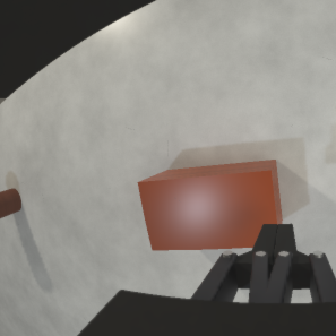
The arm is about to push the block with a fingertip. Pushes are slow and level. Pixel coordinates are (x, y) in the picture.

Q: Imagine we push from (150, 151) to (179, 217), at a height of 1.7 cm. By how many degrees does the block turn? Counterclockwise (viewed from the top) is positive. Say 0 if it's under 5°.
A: 43
